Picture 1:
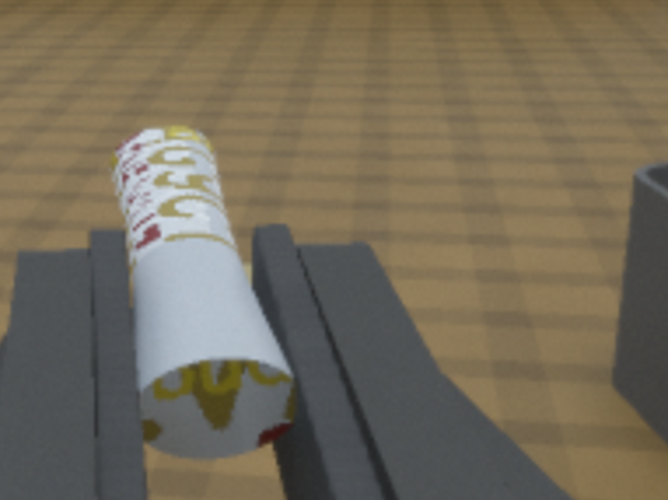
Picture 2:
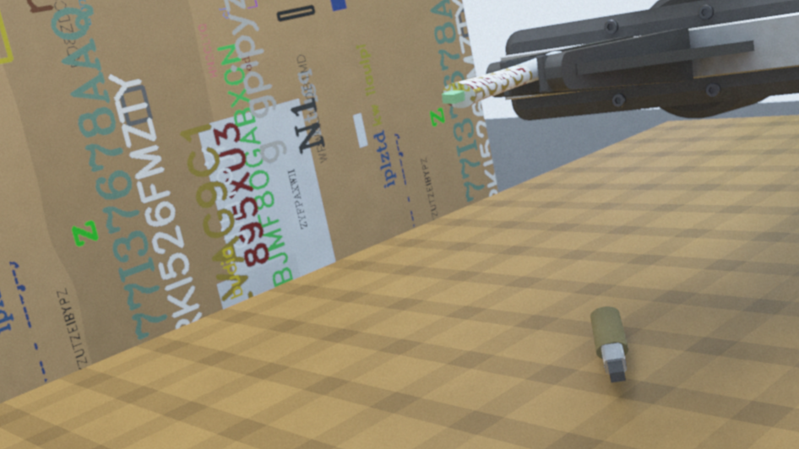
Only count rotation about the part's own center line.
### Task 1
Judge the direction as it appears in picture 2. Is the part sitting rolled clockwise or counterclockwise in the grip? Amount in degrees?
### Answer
Clockwise, 7.2°
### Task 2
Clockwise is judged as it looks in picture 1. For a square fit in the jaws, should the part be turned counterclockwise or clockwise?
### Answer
Clockwise
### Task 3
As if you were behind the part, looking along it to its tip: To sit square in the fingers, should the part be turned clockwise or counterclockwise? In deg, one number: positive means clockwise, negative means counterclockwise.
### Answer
7.2
